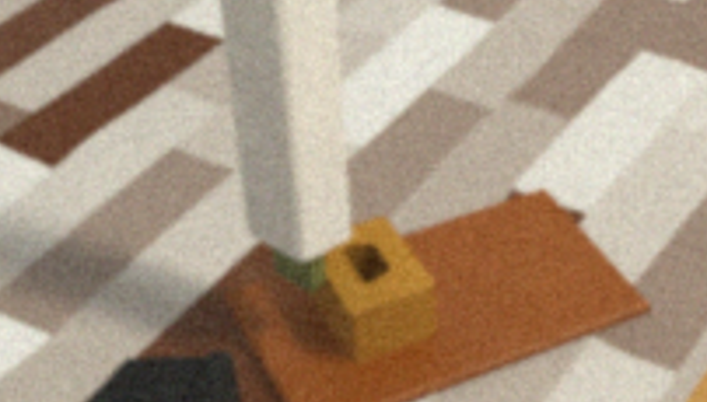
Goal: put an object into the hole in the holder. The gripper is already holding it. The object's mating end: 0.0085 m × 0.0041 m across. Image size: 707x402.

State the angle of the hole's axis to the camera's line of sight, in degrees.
49°
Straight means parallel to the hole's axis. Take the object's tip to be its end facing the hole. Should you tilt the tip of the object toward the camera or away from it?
away
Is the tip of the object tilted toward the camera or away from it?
toward
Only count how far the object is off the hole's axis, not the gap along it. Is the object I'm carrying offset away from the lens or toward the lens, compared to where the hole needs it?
It's offset toward the lens.
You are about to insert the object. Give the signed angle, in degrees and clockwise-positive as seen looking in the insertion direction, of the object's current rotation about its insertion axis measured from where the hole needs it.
-20°
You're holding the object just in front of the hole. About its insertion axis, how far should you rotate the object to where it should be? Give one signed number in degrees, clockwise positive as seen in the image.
+20°
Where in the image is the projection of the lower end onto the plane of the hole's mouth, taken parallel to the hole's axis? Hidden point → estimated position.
(304, 281)
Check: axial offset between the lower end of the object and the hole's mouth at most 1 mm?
Yes
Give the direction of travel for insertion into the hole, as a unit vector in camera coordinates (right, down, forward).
[0.00, 0.71, 0.71]
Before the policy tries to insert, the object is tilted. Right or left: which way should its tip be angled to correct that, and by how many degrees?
Right, 2 degrees
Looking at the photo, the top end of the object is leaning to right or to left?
right
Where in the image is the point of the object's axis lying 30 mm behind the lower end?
(285, 88)
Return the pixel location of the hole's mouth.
(367, 261)
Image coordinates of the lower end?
(303, 277)
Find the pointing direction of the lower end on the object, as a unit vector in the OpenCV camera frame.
[-0.01, 0.80, 0.60]
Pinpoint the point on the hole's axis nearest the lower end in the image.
(366, 256)
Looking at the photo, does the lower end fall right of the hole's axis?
No
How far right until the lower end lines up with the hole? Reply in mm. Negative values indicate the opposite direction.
10
